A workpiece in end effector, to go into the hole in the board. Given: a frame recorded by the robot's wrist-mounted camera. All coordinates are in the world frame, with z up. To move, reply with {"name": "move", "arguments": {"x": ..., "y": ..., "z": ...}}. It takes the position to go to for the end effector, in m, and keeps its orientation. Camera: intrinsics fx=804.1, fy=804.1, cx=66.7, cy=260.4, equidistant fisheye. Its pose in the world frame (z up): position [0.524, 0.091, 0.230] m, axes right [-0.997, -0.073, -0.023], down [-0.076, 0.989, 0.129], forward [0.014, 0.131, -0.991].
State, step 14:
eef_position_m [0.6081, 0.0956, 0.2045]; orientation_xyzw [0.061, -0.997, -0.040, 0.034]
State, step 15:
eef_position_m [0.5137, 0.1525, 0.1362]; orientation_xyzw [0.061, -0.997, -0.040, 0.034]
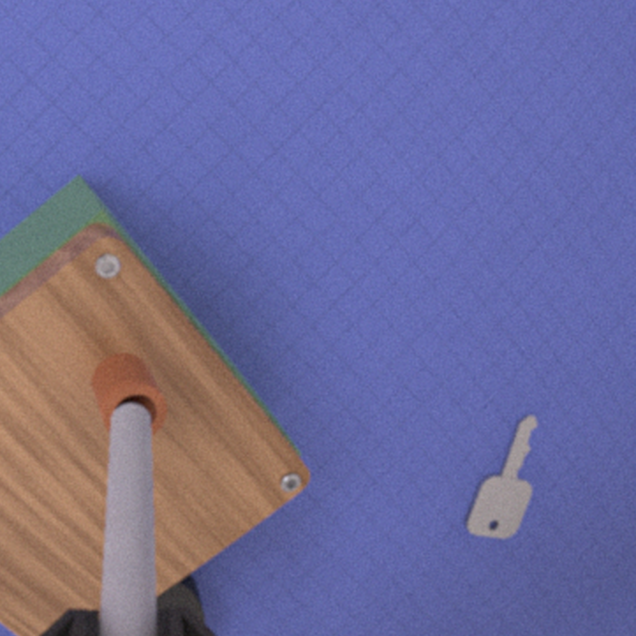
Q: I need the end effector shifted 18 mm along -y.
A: {"name": "move", "arguments": {"x": 0.5137, "y": 0.1345, "z": 0.1362}}
